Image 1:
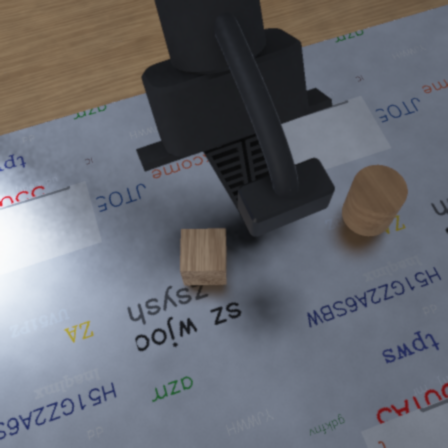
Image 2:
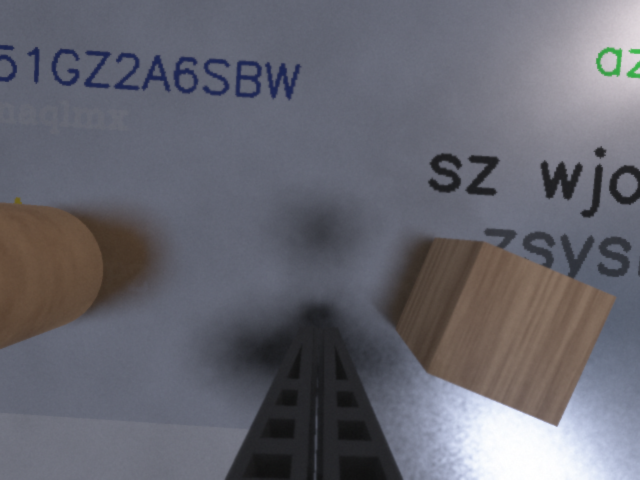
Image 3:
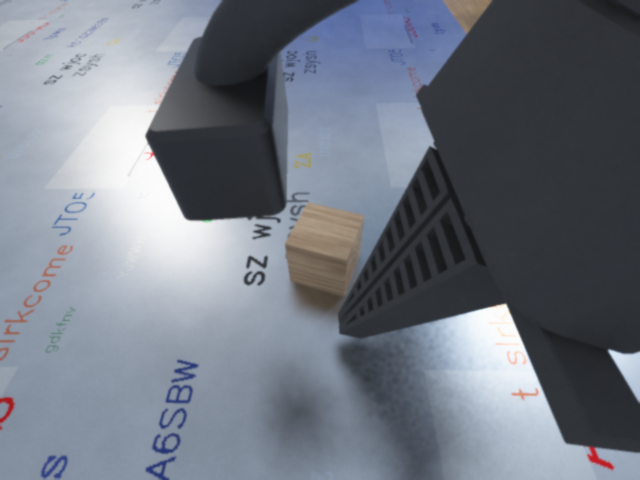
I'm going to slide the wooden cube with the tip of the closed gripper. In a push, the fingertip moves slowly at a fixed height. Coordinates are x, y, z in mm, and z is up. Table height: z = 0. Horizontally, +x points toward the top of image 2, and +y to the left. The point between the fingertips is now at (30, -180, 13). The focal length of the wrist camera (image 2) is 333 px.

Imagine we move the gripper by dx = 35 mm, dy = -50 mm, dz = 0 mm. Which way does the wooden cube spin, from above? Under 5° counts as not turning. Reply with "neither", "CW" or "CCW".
CW

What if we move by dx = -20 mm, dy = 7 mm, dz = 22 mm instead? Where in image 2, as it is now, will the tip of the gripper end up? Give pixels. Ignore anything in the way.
(287, 464)

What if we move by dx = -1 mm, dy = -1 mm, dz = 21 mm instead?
(323, 378)

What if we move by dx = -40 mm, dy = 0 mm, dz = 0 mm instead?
(318, 478)
